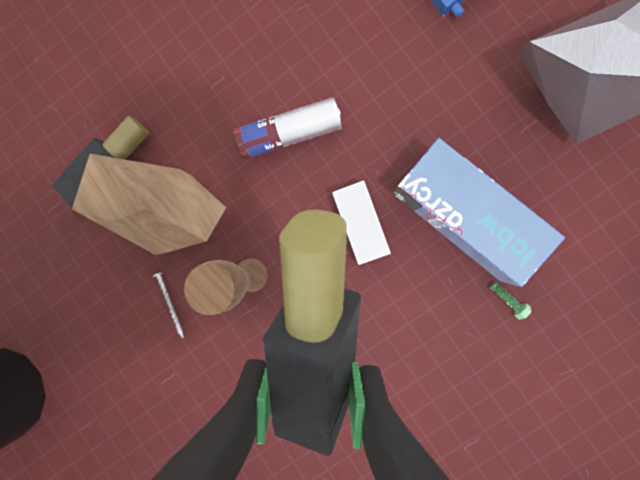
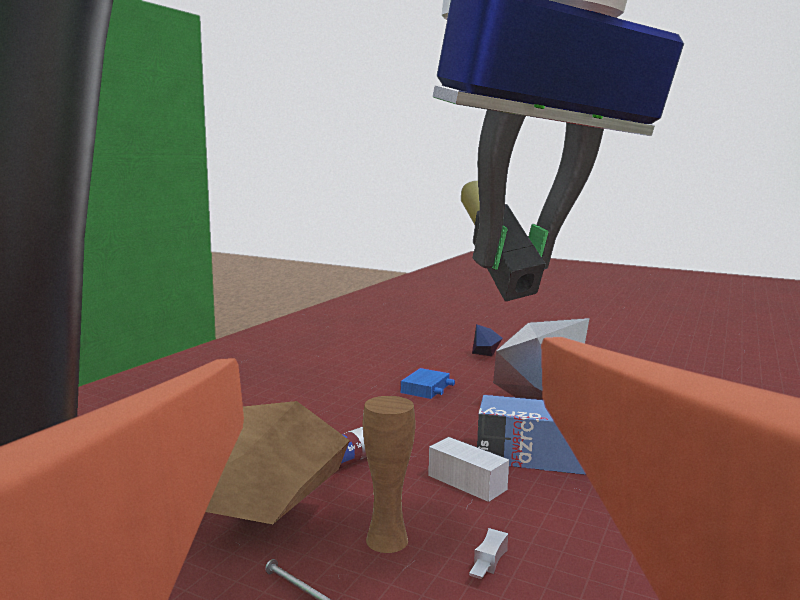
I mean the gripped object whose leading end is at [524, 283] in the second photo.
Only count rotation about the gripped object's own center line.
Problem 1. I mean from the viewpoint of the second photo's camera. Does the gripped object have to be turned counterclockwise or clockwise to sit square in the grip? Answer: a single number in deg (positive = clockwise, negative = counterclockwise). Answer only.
19
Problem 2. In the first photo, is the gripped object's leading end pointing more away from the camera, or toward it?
away
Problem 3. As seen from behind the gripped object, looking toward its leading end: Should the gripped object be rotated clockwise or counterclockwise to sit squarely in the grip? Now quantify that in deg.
19° counterclockwise
